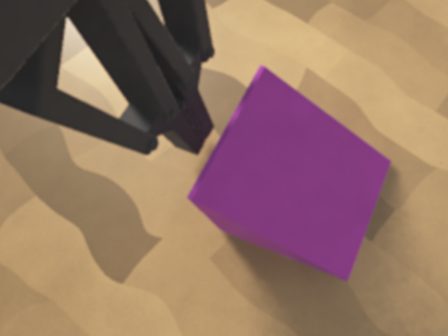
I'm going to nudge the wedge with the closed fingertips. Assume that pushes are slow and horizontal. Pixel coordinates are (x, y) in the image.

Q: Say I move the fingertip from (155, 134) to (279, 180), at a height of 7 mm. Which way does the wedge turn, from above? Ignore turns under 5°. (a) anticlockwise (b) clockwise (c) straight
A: c
